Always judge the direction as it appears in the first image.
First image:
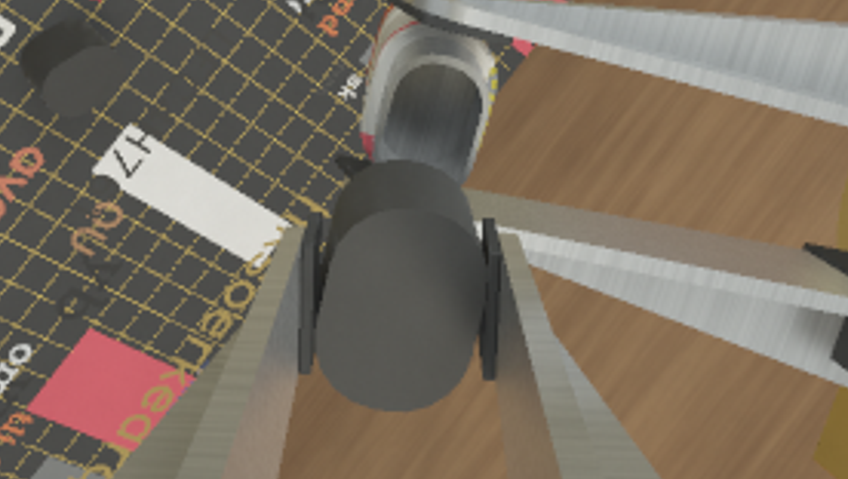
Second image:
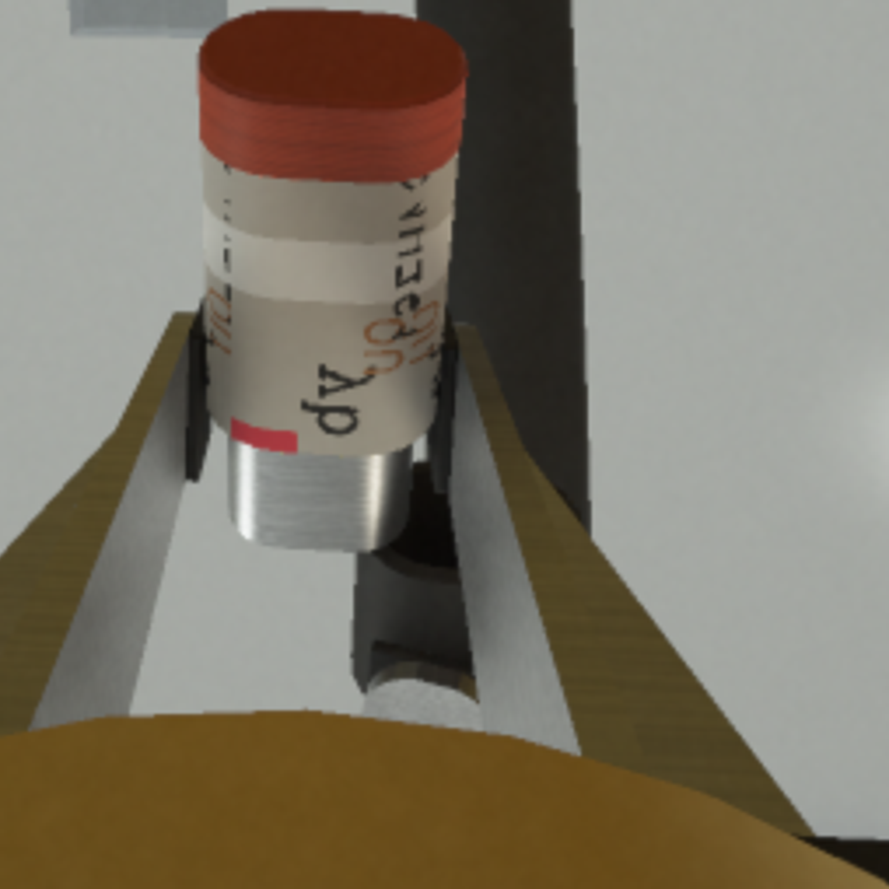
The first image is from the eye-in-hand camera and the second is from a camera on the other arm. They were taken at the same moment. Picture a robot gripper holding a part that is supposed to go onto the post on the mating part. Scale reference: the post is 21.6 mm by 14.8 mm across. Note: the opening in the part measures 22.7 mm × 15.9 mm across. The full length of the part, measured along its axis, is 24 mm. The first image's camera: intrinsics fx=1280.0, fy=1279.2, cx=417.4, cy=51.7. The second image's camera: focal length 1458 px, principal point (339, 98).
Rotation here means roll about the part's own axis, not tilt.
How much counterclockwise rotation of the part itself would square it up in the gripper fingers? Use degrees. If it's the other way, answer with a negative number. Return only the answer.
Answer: 10.7
